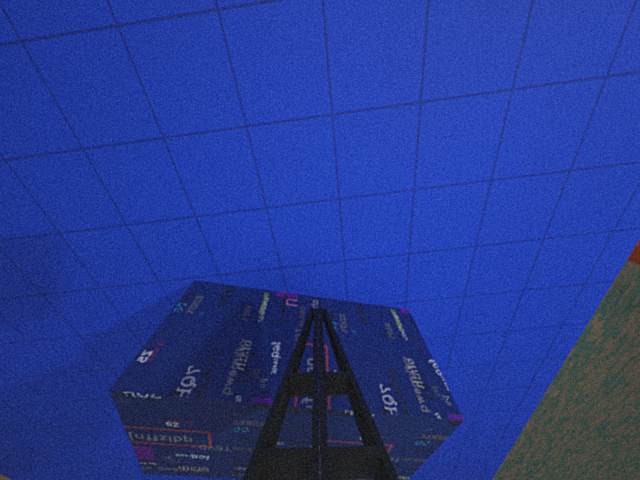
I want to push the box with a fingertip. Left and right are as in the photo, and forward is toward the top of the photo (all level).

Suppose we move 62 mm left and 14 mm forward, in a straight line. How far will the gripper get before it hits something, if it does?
All the way

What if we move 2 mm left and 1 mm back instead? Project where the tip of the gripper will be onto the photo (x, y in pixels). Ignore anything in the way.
[312, 314]

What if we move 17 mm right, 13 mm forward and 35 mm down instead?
[350, 242]
